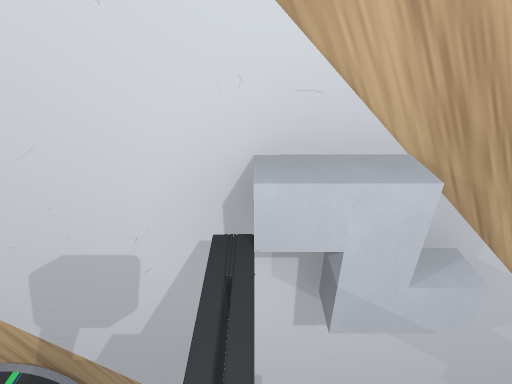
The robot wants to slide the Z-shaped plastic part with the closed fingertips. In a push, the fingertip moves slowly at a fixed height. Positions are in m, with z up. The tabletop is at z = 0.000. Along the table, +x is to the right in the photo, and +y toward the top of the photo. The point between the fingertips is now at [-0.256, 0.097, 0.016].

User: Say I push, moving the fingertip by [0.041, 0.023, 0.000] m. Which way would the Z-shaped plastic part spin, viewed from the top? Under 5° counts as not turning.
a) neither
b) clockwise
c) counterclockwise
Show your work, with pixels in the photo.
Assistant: The push goes from [234, 255] to [339, 208].
In the photo, it goes mostly right.
The center of mass is at [367, 249]. Projected to the push's height, it's at [370, 255].
The push's line passes above the center of mass.
Pushing right, above the center of mass, turns it clockwise.
Answer: b

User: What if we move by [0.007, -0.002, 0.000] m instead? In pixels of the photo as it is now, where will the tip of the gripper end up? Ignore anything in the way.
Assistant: [251, 259]
